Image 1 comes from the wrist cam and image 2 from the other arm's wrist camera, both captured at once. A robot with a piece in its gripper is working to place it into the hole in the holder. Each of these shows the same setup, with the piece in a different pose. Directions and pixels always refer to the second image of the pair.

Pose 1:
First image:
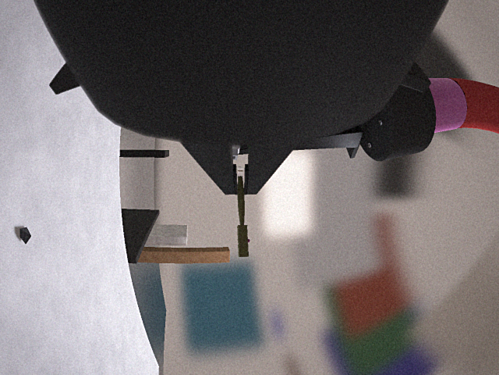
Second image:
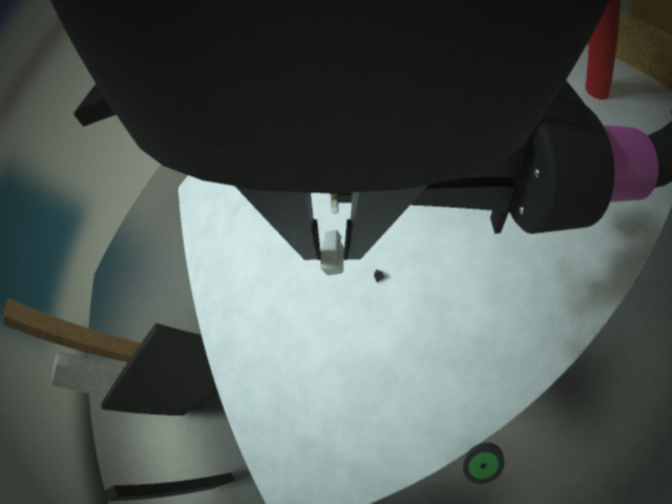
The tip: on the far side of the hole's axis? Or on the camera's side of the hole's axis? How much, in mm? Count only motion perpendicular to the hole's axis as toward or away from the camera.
camera's side, 6 mm
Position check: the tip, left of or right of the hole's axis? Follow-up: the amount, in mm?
right, 1 mm

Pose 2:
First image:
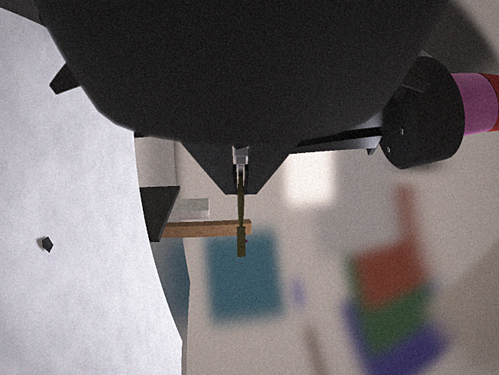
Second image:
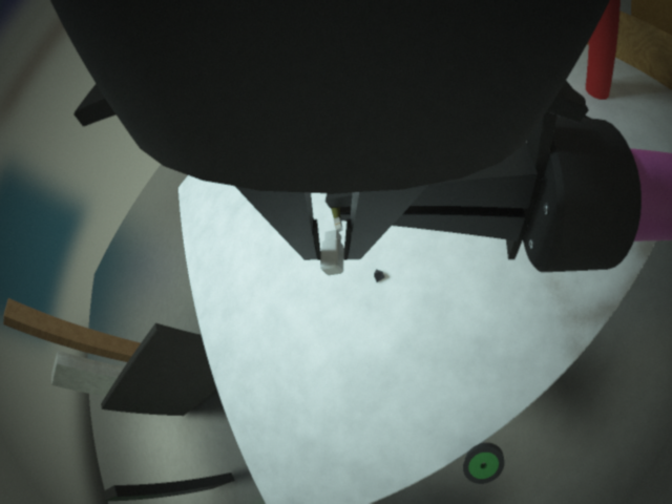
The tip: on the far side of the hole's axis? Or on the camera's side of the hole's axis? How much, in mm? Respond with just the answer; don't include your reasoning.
camera's side, 2 mm
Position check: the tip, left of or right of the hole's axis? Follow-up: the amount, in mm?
right, 4 mm
